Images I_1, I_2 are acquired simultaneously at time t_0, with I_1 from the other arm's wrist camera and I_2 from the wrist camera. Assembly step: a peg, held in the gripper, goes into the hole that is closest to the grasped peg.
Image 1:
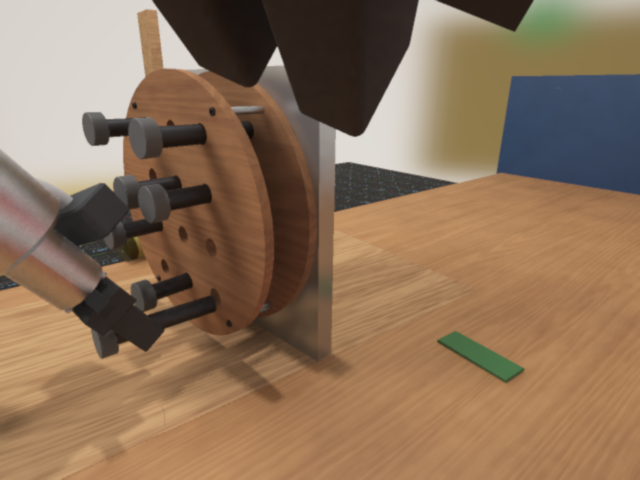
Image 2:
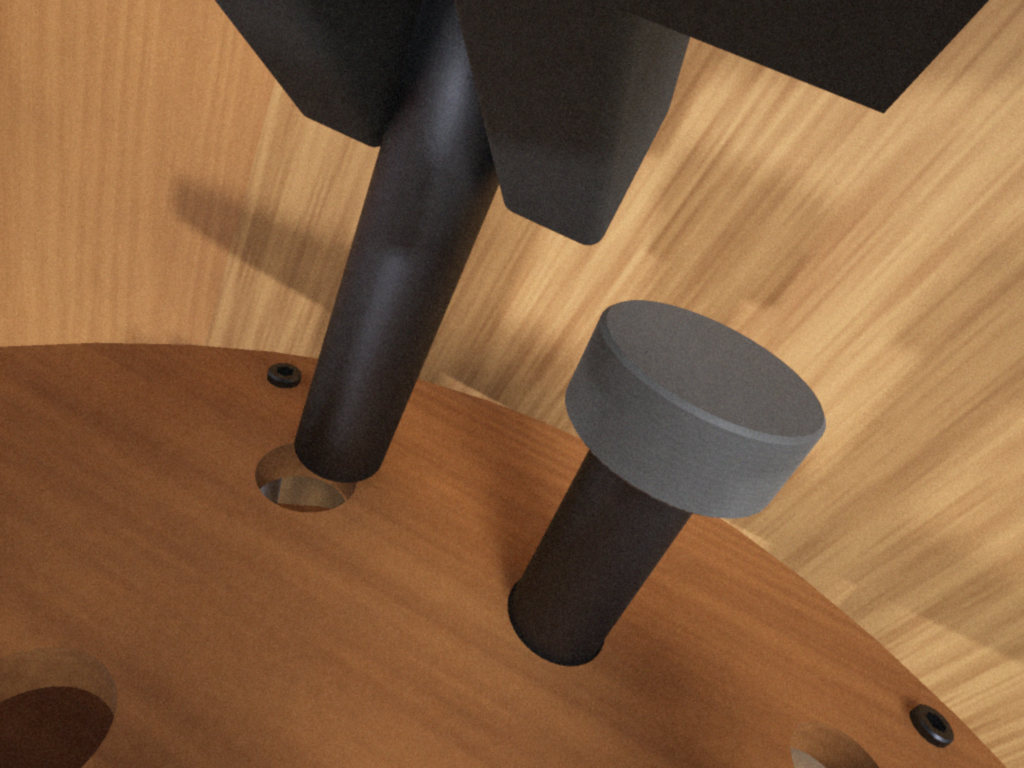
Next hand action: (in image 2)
Swing the peg's back end 4° left and 3° away from the camera, pivoting on its leading end. Move the peg 4 mm left and 4 mm towards the camera. Then guide it straight in.
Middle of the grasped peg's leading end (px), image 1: (212, 303)
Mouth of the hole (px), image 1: (215, 296)
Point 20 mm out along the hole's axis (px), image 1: (191, 306)
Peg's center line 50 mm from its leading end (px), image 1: (144, 325)
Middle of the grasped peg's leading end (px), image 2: (340, 448)
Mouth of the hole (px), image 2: (307, 475)
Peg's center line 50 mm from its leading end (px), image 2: (459, 113)
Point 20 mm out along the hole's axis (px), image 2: (331, 360)
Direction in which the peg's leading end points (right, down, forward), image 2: [-0.39, 0.74, 0.54]
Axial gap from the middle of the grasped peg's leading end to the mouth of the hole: 2 mm
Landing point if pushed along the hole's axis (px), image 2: (337, 460)
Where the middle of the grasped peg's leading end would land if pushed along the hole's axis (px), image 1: (215, 302)
